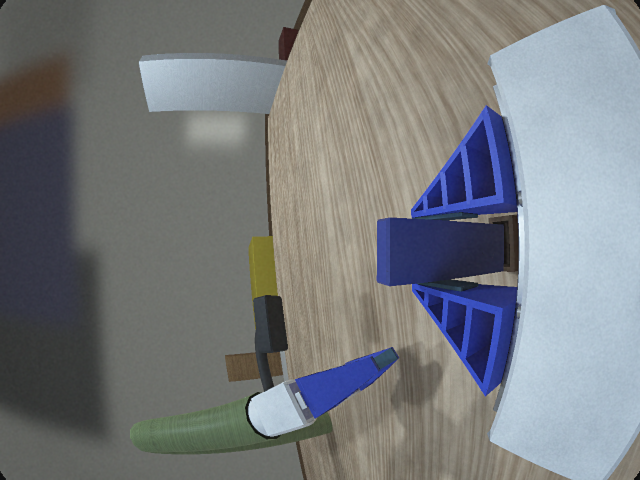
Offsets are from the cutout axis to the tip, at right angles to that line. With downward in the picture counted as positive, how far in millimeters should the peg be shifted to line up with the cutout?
-2.3 mm
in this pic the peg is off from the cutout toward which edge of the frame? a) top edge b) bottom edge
b
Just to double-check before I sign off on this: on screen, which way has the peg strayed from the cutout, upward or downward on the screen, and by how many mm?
Downward, 2.3 mm
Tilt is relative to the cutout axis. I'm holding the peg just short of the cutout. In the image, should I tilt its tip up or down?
Up
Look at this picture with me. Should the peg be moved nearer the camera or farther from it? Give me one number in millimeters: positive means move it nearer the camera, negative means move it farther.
-4.3 mm
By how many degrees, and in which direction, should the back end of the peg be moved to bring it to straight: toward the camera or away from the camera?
7°, toward the camera
